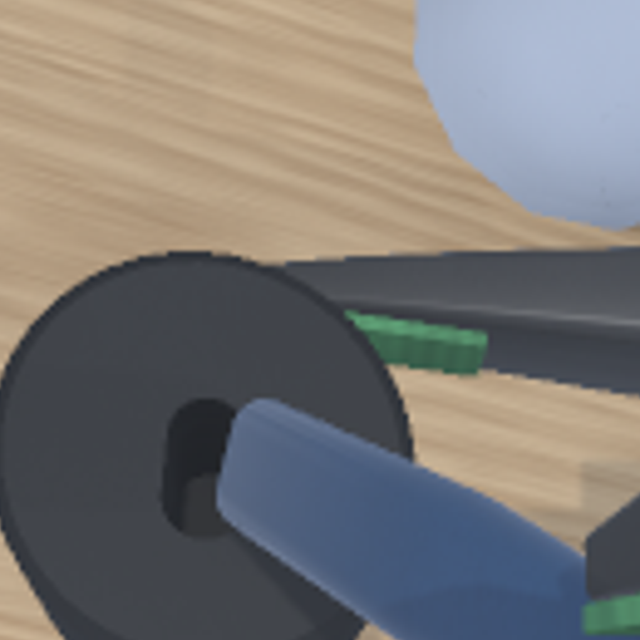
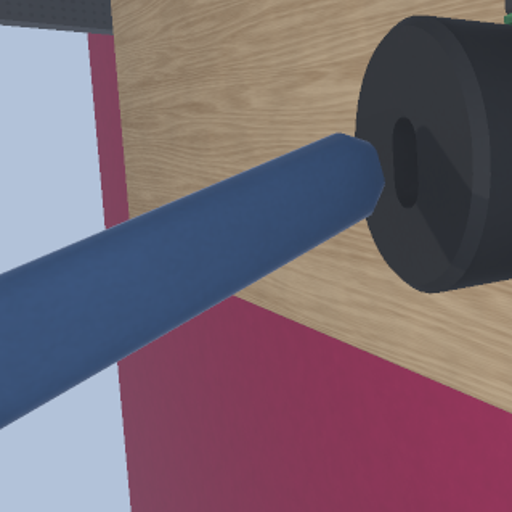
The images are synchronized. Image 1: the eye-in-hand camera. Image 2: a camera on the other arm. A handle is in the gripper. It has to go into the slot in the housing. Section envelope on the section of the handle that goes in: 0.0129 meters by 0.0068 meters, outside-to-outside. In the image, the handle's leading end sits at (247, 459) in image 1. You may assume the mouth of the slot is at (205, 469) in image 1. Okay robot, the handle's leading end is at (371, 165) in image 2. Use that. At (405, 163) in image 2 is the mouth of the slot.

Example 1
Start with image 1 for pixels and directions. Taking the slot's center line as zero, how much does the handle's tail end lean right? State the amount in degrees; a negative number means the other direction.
14
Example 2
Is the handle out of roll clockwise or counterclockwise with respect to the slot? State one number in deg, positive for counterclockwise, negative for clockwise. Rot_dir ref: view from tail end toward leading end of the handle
-6
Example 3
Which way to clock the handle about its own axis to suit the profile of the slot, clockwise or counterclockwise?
Counterclockwise
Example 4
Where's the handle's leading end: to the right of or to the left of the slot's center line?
Right
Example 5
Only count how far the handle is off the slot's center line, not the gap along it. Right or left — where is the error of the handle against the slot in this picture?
Right
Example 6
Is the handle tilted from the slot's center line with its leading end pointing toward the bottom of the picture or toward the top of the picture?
Up
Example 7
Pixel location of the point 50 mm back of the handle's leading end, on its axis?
(411, 553)
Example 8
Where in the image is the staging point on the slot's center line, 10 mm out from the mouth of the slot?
(204, 445)
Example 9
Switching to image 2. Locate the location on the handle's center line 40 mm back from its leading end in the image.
(85, 308)
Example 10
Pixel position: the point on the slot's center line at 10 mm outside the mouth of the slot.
(344, 165)
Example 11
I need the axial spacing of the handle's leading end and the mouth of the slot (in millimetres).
7.5 mm
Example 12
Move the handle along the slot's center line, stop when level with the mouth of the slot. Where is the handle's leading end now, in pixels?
(417, 163)
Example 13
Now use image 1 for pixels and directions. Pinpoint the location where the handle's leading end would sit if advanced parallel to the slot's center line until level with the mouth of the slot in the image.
(246, 476)
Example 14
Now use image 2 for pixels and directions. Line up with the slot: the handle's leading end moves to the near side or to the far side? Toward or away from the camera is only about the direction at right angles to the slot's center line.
Far side
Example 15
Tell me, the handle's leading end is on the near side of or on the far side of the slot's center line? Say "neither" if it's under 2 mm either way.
Near side
